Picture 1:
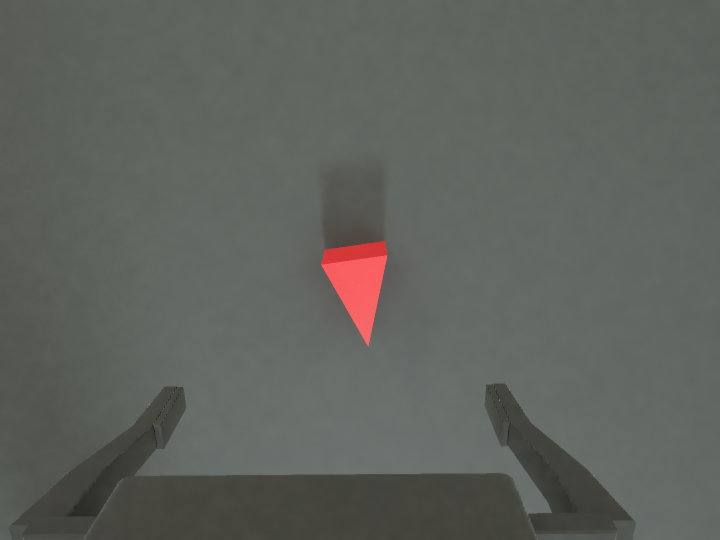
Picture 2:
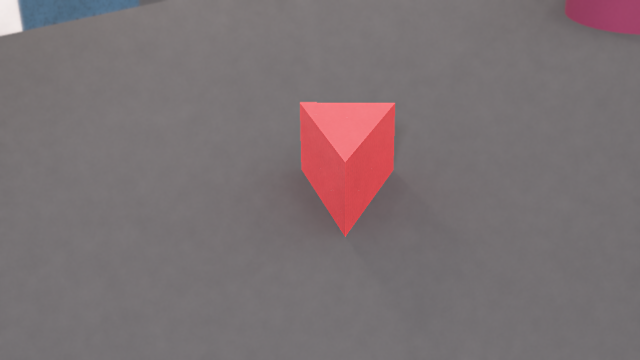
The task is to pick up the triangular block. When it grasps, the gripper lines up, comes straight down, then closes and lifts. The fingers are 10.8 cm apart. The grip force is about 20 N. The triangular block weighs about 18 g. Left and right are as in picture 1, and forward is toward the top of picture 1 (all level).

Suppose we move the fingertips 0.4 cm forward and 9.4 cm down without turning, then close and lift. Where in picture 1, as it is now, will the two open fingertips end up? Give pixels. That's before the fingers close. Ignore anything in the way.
(240, 290) and (444, 289)

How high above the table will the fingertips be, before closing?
0.9 cm

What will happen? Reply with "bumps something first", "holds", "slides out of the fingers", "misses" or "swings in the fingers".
holds

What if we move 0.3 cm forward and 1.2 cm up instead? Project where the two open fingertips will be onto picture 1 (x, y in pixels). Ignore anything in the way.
(173, 409) and (493, 406)

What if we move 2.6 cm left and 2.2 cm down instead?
(136, 367) and (406, 364)

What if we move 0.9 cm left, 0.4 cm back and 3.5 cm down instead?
(192, 360) and (445, 358)

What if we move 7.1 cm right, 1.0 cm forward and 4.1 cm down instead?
(377, 324) and (629, 322)

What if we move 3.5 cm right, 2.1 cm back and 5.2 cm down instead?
(300, 374) and (531, 372)

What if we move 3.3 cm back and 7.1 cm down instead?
(237, 375) and (448, 373)

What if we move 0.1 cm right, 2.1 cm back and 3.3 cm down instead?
(216, 396) and (465, 394)

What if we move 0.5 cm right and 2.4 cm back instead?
(205, 453) and (493, 451)
